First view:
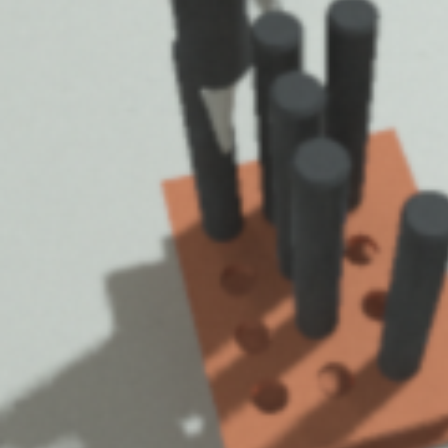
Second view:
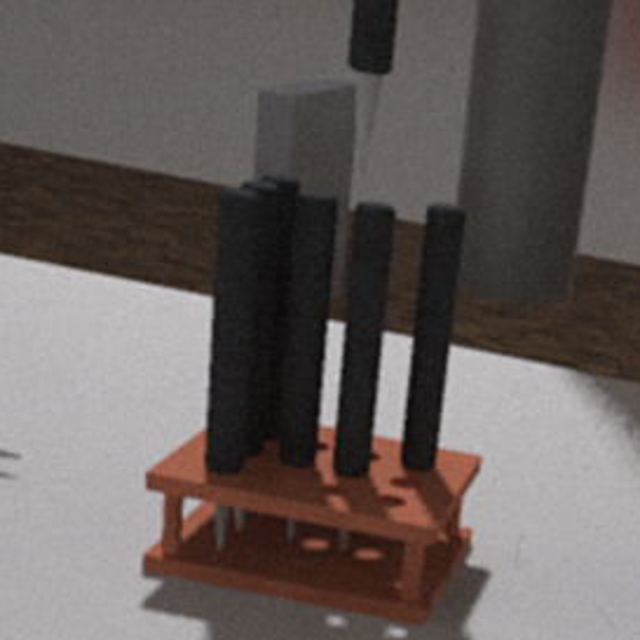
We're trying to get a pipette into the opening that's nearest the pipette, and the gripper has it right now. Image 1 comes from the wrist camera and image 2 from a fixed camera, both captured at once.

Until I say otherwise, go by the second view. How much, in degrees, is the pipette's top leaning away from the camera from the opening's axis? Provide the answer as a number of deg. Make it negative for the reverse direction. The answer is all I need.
0.0
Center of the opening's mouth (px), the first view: (253, 337)
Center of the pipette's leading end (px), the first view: (226, 149)
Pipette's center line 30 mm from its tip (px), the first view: (213, 34)
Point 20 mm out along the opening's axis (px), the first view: (249, 302)
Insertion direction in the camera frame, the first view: [-0.02, 0.64, 0.77]
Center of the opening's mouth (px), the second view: (334, 490)
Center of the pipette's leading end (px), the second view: (360, 172)
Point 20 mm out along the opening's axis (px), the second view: (341, 417)
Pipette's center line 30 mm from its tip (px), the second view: (372, 39)
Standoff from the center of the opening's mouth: 82 mm
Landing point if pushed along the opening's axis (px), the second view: (332, 490)
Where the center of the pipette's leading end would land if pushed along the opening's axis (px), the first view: (250, 336)
